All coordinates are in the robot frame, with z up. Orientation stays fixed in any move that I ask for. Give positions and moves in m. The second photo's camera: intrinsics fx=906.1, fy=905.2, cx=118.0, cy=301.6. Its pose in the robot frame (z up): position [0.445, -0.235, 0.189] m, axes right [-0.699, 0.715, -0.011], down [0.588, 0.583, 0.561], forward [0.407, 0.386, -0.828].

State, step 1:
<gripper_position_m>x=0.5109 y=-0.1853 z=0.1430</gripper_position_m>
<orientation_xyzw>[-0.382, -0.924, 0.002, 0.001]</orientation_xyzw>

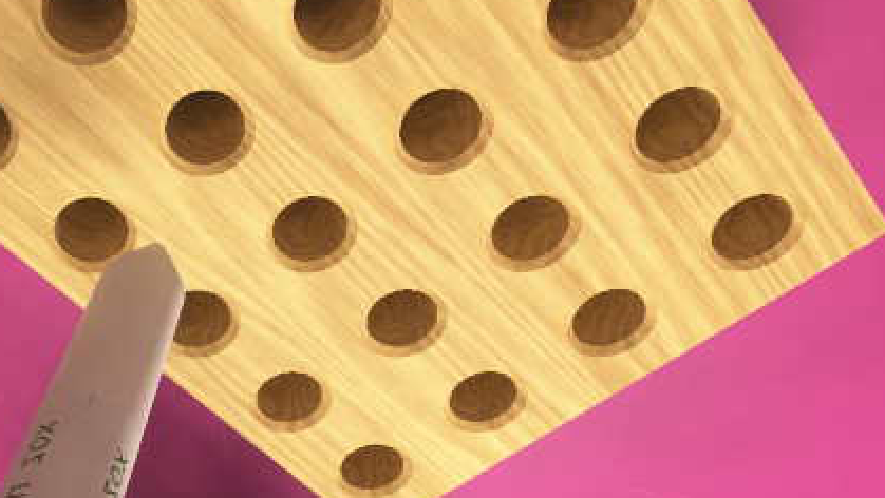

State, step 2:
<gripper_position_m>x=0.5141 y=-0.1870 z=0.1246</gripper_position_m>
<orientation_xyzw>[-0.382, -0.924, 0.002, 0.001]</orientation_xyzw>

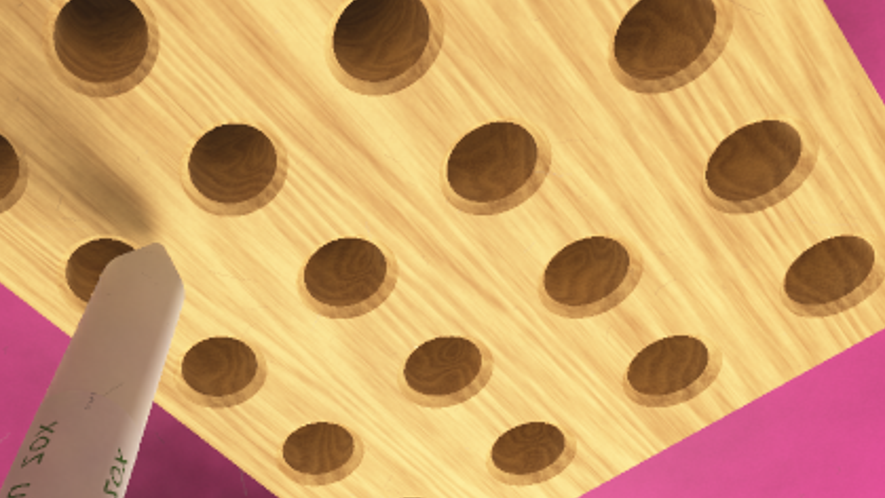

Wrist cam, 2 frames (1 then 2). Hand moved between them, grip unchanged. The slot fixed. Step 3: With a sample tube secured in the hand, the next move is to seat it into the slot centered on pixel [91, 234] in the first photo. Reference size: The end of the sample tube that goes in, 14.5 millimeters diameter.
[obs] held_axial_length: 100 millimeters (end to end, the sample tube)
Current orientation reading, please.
[-0.382, -0.924, 0.002, 0.001]
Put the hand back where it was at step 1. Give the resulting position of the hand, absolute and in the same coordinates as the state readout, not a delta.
x=0.5109 y=-0.1853 z=0.1430
